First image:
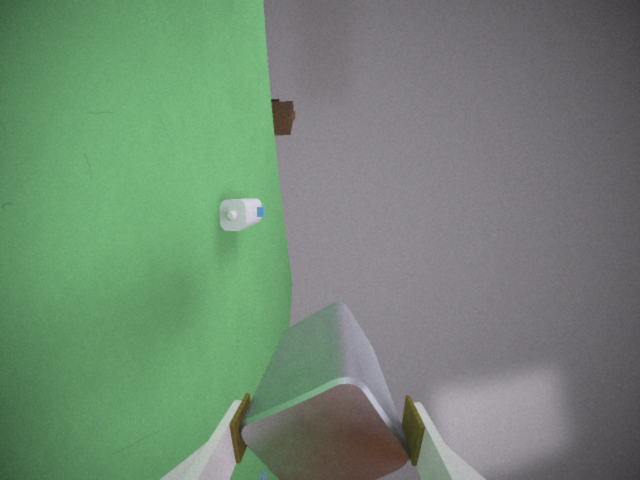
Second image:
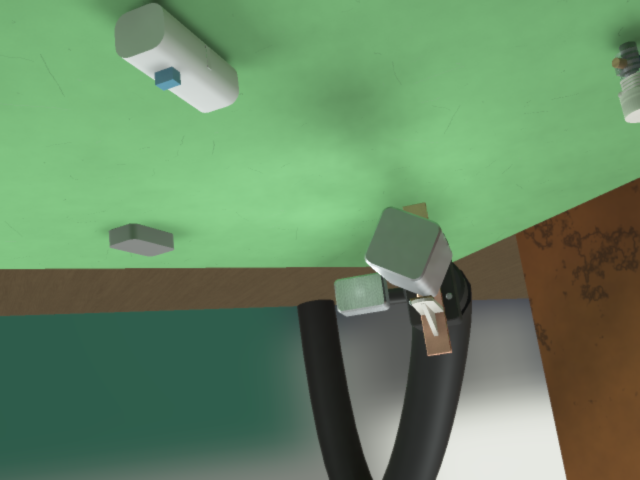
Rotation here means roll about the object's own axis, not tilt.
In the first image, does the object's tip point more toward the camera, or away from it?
Away

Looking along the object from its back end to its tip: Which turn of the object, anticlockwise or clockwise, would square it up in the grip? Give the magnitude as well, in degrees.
Clockwise, 31°

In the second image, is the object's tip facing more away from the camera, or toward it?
Toward

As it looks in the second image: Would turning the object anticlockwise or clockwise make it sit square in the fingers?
Anticlockwise
